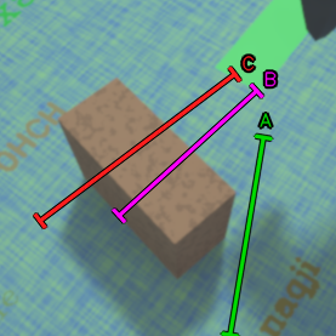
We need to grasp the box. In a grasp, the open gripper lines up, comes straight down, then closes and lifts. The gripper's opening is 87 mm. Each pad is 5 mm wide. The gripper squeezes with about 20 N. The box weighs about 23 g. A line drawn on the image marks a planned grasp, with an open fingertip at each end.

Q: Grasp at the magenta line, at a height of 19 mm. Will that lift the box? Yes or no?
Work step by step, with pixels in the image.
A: Open fingertips: (119, 215) and (256, 90)
Way in: clear.
The fingers overlap it by 28 mm from their tips.
Width at the pads: 28 mm
Once gripped, the pads press on it head-on.
Weight: about 23 g
Center of mass: (148, 183), 1 mm horizontally from the middle of where it's gripped
The pads can hold that.
Answer: Yes
